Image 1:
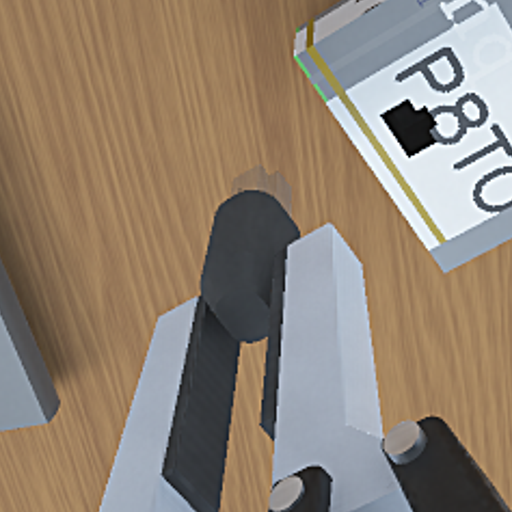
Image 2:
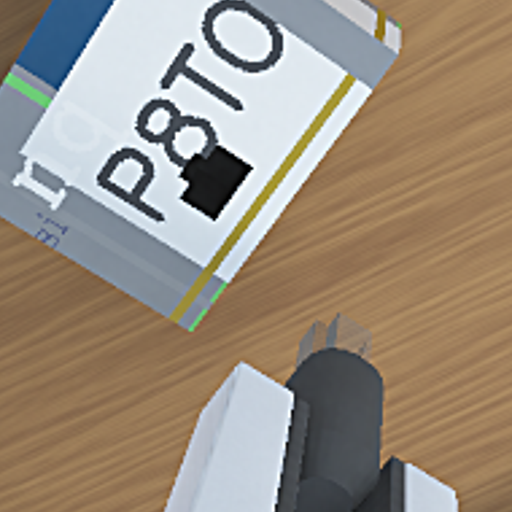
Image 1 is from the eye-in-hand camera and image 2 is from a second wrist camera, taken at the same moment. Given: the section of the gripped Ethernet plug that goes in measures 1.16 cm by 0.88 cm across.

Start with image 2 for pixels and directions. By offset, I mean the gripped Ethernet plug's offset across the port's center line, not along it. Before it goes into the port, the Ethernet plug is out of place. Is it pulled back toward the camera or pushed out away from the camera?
Pushed out

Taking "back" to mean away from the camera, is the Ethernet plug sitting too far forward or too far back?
too far back

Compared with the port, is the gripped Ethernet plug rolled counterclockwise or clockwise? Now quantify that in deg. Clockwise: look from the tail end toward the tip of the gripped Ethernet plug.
0°

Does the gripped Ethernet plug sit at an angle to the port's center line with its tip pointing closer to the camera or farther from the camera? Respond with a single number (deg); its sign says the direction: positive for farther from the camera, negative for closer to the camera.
0

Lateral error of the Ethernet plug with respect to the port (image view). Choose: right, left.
Right

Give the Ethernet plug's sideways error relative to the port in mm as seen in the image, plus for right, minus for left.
+25.6 mm
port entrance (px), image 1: (408, 128)
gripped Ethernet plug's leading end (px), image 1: (263, 191)
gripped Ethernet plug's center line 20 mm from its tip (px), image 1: (256, 242)
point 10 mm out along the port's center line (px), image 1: (412, 149)
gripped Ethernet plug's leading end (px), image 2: (336, 346)
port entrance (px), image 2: (216, 183)
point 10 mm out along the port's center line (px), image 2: (206, 207)
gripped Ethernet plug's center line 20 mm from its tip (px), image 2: (327, 412)
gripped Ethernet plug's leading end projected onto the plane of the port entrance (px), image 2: (340, 316)
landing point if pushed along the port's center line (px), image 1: (266, 168)
